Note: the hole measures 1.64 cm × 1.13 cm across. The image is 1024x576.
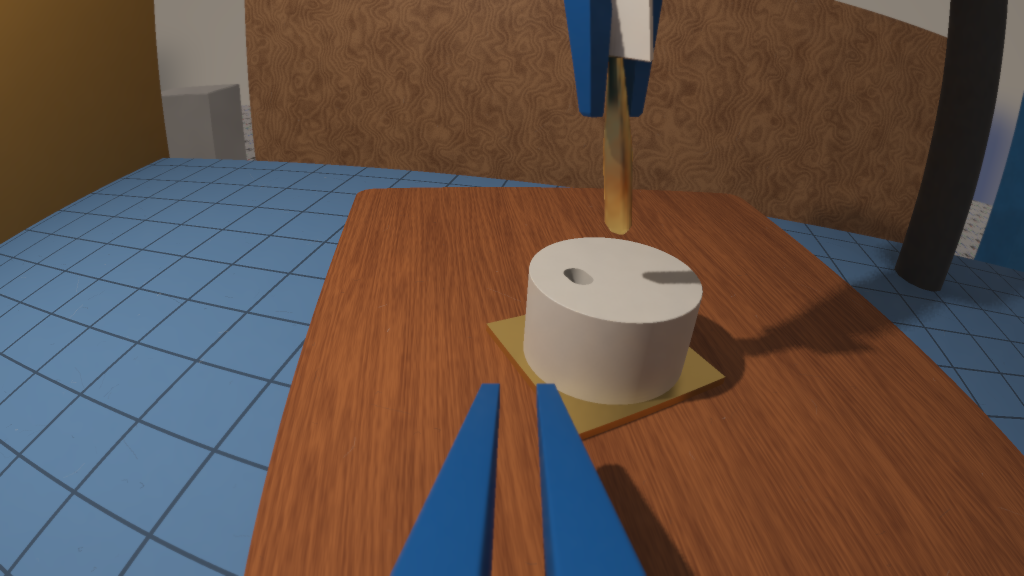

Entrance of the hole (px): (578, 276)
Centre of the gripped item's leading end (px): (618, 230)
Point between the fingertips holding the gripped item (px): (611, 116)
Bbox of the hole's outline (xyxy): [563, 268, 593, 284]
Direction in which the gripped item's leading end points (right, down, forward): [0.10, 0.77, 0.63]
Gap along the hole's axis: 26 mm
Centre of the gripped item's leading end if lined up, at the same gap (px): (584, 224)
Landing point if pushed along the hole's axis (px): (610, 282)

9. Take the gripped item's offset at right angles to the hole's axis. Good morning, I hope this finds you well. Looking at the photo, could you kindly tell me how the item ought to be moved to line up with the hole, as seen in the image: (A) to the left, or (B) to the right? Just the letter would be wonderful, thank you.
A

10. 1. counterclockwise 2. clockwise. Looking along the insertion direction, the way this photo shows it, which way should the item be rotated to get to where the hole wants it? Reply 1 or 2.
2

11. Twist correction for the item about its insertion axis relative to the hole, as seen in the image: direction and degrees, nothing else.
clockwise 23°

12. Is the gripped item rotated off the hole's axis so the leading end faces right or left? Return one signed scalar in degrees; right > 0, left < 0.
7

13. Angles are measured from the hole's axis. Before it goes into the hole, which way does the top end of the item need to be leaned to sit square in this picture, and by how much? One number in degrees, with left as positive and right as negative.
-7°

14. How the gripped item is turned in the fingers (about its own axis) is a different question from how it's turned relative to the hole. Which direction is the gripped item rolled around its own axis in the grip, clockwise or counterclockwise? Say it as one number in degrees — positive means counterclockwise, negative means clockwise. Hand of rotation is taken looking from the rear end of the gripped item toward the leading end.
24

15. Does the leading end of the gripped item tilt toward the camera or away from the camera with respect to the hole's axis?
Away

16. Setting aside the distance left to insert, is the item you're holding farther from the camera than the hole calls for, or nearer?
Nearer

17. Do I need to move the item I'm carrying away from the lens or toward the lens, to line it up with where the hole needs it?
I need to move it away from the lens.
